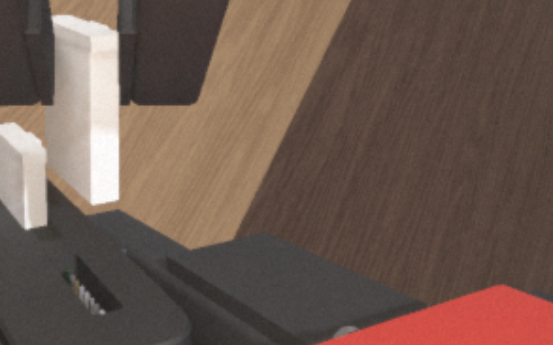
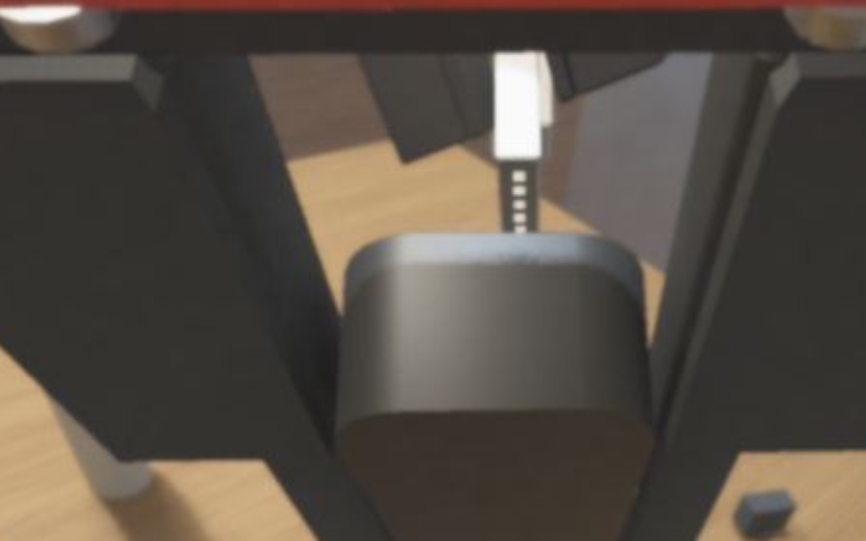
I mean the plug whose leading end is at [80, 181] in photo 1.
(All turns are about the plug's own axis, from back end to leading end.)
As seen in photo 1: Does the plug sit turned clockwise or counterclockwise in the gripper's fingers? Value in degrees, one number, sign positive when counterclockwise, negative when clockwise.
+24.7
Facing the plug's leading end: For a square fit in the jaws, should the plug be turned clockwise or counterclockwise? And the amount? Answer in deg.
24.7 deg counterclockwise
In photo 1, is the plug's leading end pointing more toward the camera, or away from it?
Away
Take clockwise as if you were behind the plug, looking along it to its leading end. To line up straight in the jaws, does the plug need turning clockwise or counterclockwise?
Clockwise
